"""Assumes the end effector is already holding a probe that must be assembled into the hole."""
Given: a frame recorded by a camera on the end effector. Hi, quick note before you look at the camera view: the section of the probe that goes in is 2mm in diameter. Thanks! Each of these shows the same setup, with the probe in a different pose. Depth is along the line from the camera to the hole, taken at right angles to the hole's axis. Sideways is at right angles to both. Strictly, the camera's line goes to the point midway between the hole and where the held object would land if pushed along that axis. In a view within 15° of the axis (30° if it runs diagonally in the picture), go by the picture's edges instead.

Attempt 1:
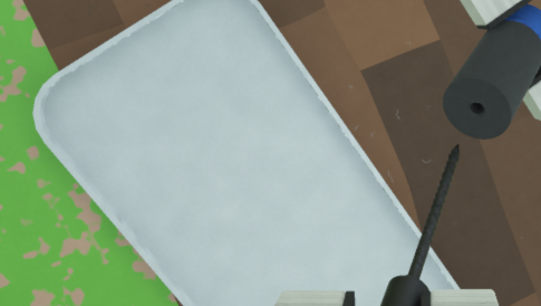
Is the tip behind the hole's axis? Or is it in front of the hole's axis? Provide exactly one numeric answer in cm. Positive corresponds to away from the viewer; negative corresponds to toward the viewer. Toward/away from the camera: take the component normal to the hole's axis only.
+0.09
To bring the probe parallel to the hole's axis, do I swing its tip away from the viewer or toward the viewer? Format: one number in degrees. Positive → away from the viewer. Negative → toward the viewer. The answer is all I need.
-4
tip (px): (458, 144)

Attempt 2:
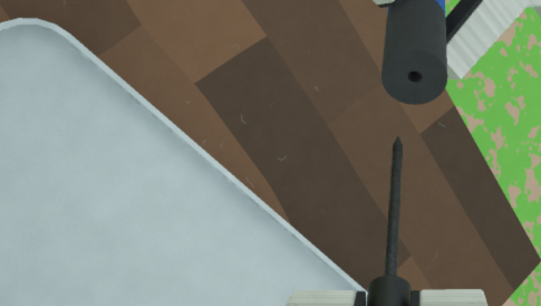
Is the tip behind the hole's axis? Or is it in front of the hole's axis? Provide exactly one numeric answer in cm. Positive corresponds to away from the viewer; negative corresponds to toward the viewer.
-0.30
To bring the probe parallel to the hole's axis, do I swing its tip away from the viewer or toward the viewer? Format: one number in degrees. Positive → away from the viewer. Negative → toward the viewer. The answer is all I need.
0
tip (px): (398, 136)

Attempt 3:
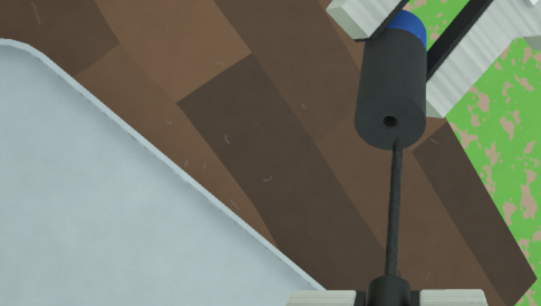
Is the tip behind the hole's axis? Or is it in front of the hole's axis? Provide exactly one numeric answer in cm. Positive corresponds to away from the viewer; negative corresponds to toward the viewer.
-0.39
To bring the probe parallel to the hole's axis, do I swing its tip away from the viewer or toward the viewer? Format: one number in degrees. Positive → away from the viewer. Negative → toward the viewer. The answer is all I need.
0
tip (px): (398, 136)

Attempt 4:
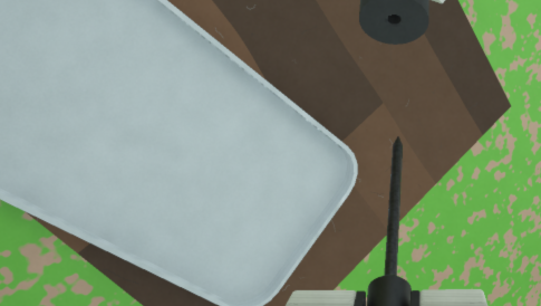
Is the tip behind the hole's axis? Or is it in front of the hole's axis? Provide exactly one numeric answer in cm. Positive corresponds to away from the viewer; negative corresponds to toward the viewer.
+0.28
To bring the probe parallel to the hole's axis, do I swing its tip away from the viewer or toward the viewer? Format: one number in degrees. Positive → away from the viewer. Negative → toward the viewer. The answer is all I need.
-16
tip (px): (398, 136)

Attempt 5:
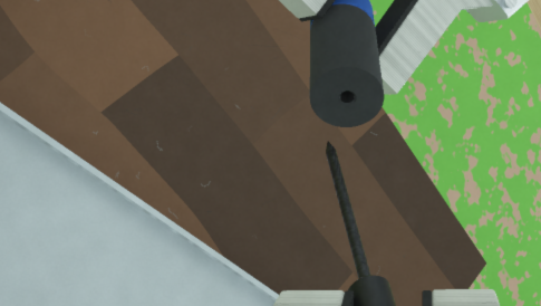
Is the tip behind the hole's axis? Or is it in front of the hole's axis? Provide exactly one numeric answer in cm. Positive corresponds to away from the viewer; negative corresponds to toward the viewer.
+0.25
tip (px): (328, 141)

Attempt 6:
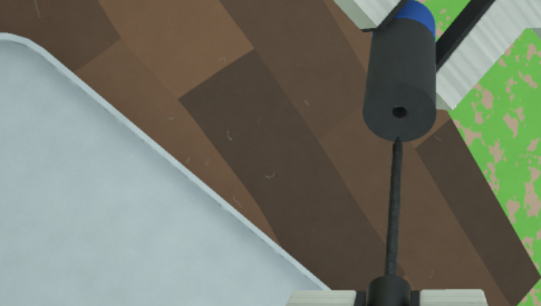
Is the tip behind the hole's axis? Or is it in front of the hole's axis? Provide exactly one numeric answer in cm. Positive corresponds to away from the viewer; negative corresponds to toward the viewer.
0.00
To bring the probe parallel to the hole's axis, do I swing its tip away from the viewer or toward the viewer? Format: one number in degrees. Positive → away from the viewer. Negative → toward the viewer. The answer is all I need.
0
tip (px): (398, 136)

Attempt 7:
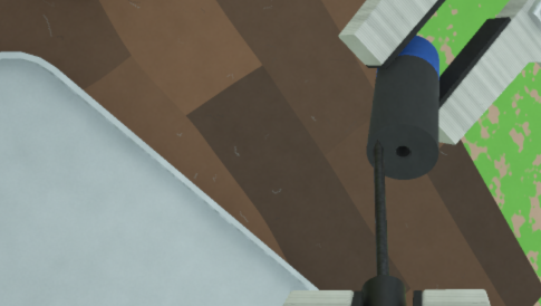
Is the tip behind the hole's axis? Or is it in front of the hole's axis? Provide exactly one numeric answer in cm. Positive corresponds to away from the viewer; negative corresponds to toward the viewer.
-0.65
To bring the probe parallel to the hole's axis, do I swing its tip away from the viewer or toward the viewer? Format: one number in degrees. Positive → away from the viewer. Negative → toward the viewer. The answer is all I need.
-1
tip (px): (377, 140)
